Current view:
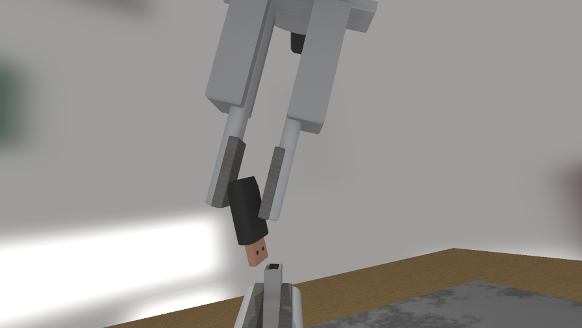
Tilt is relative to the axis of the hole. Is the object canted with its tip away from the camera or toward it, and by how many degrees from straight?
Tip away from the camera, 8°
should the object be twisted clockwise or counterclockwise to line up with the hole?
counterclockwise
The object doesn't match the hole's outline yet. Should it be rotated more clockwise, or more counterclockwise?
It should be rotated more counterclockwise.
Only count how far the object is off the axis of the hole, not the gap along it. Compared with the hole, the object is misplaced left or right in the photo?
Left
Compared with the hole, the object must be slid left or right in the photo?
Right
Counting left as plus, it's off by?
8 mm
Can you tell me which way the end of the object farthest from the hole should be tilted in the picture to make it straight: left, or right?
Right
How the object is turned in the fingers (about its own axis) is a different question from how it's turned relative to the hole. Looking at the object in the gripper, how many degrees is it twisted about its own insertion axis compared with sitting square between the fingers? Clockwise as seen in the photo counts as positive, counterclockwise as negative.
24°
